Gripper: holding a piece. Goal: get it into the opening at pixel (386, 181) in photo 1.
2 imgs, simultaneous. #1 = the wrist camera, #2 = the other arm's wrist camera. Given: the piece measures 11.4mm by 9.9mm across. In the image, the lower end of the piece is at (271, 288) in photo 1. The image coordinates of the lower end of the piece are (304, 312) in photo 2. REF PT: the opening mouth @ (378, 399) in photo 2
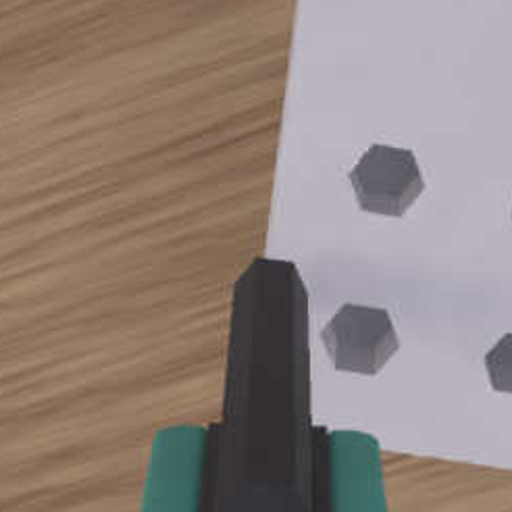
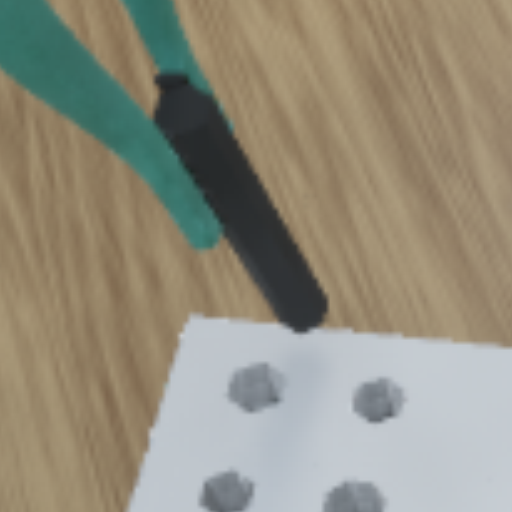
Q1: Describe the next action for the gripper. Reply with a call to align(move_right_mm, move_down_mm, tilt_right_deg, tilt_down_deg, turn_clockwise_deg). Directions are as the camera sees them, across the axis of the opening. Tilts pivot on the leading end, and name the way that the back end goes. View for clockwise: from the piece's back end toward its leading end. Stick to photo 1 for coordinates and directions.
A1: align(17.7, -15.0, -4, -7, 0)
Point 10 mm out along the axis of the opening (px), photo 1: (387, 196)
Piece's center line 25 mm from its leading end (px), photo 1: (268, 367)
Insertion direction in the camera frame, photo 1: [0.01, -0.42, 0.91]
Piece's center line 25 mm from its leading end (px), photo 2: (260, 239)
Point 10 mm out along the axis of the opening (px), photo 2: (370, 371)
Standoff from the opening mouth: 7.4 mm
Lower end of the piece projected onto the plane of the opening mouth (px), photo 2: (312, 333)
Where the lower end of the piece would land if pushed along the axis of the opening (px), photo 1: (275, 274)
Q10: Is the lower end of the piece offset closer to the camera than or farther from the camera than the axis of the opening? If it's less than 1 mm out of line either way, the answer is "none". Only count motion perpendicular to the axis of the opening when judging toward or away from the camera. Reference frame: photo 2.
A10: Farther
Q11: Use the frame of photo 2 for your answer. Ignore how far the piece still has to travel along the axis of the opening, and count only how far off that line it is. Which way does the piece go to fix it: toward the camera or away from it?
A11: Toward the camera, 21.3 mm.
